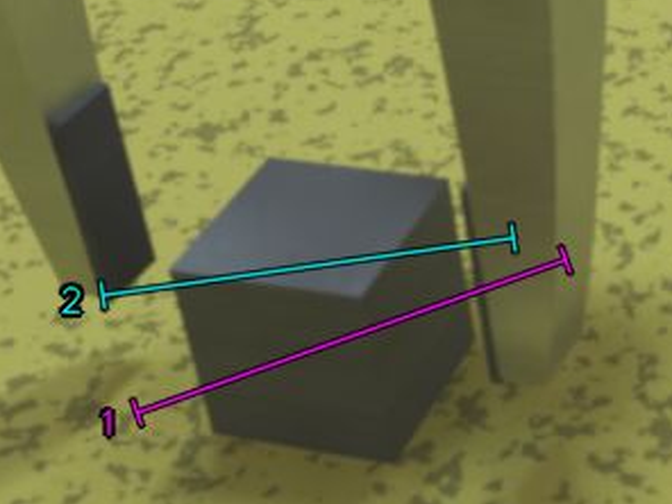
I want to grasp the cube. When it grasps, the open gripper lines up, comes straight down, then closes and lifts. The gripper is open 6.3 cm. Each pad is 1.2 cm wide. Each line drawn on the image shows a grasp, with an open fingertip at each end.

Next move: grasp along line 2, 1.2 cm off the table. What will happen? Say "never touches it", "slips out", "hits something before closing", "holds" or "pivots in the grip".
slips out
